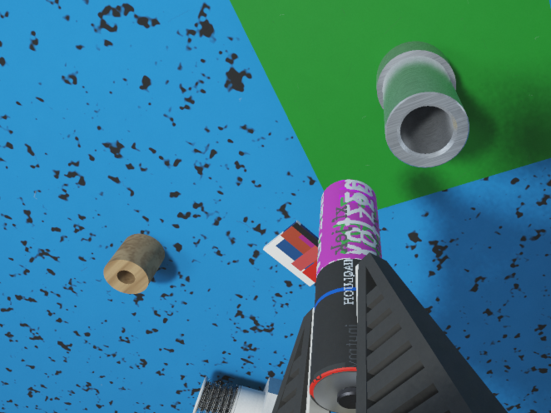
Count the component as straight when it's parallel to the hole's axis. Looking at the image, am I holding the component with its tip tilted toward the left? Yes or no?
Yes

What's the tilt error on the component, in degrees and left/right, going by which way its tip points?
3° left

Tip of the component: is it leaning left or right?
Left.

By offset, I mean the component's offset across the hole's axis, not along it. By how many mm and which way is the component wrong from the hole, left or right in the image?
22.2 mm left

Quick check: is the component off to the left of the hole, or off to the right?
It's off to the left.

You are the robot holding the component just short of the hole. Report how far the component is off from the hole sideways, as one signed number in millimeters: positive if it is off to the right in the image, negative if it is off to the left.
-22.2 mm

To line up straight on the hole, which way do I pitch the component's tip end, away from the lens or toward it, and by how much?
Away from the lens, 6°

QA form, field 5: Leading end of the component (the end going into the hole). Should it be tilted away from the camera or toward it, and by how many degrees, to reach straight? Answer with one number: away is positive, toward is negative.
6°

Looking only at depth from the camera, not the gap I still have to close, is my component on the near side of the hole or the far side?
It's on the far side.

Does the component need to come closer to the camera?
Yes.
